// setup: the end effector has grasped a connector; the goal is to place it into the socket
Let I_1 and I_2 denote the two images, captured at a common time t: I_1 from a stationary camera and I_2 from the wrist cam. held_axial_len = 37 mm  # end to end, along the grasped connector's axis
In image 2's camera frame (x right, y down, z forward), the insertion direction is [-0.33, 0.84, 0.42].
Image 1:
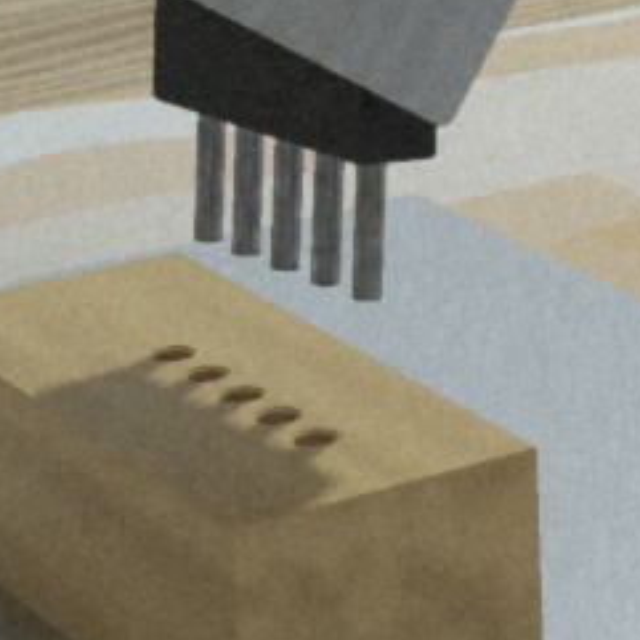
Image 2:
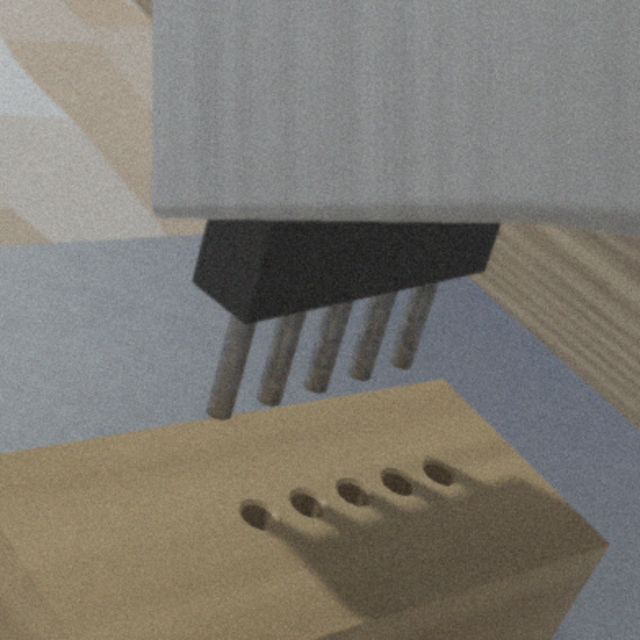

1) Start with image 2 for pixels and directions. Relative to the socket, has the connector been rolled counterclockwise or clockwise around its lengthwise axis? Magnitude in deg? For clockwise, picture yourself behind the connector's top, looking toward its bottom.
4 degrees counterclockwise

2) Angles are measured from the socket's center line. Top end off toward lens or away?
away

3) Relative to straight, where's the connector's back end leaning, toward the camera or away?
It's leaning away from the camera.

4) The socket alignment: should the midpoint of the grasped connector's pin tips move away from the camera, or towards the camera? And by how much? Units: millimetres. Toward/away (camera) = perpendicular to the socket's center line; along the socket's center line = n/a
0 mm

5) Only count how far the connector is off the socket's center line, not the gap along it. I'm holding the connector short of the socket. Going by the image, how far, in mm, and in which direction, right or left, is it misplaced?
6 mm, left

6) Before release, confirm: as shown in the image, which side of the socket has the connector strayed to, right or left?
Left

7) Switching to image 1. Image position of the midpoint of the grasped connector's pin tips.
(285, 268)

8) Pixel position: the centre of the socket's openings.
(240, 394)

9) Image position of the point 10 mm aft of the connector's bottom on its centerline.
(289, 125)

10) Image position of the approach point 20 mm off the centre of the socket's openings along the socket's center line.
(224, 110)

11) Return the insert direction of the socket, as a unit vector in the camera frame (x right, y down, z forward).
[0.00, 0.96, 0.27]

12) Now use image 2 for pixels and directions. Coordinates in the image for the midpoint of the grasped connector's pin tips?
(315, 386)

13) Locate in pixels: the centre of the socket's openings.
(355, 492)

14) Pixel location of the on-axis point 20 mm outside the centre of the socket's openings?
(454, 292)

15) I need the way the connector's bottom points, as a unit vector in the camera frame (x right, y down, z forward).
[-0.23, 0.90, 0.38]

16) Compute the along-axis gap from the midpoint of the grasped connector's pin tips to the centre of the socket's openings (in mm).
7

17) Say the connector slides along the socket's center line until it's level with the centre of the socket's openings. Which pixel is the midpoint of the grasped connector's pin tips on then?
(284, 452)

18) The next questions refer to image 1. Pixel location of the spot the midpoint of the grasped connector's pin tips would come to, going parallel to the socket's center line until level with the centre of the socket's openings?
(290, 362)

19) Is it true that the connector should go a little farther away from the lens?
No
